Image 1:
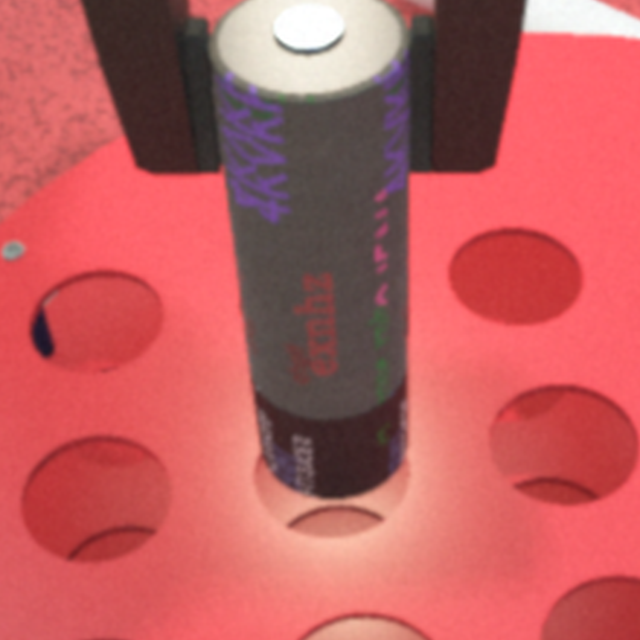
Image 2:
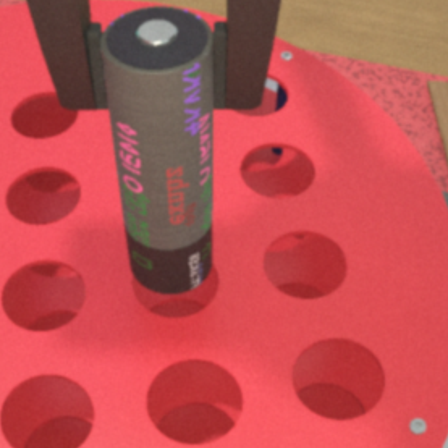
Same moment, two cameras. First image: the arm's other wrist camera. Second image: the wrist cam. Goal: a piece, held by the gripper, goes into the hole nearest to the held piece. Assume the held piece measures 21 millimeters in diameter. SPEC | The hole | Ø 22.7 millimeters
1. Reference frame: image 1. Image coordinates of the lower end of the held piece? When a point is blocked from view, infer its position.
(334, 440)

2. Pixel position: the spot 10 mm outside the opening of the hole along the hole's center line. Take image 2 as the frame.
(173, 258)

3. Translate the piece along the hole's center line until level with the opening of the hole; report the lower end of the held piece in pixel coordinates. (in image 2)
(172, 280)

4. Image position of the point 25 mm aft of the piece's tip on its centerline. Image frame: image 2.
(166, 196)

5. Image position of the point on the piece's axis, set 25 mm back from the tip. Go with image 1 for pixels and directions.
(326, 324)

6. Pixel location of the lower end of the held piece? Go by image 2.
(171, 260)

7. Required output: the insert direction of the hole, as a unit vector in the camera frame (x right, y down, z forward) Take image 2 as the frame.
[-0.02, 0.75, 0.66]

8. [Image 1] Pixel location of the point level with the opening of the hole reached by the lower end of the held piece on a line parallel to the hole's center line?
(336, 474)

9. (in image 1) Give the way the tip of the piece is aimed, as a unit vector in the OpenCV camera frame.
[-0.02, 0.75, 0.66]

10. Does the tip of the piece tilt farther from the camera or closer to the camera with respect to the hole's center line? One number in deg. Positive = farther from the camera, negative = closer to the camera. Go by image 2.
0

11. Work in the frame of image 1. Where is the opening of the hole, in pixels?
(331, 473)

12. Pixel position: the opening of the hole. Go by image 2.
(175, 281)
